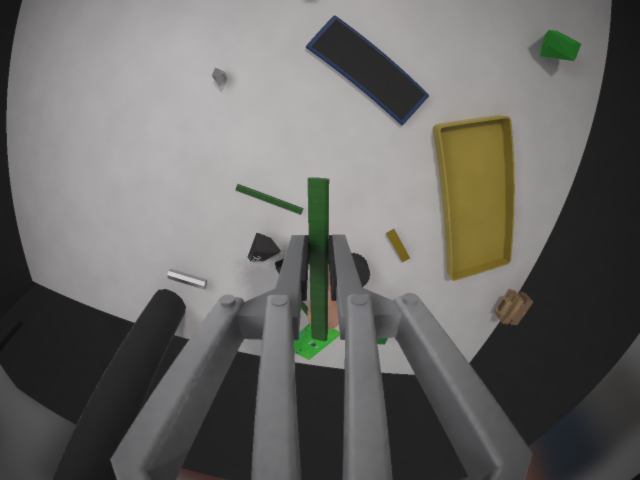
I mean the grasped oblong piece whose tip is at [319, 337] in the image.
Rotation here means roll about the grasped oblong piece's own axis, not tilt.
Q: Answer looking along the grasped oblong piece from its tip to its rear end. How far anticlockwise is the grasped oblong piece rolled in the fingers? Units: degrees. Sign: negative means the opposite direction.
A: 20
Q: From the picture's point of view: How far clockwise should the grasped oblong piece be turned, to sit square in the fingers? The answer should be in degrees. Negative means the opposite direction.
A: -20
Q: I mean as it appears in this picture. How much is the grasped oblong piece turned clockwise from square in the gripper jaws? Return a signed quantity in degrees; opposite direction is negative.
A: 20
